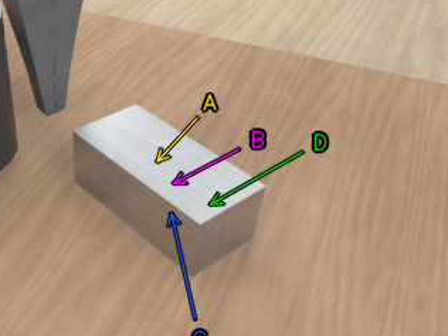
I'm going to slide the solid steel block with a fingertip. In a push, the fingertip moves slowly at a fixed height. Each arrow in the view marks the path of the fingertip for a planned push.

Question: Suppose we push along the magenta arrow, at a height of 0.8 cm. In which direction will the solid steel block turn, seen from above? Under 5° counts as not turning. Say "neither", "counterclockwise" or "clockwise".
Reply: neither
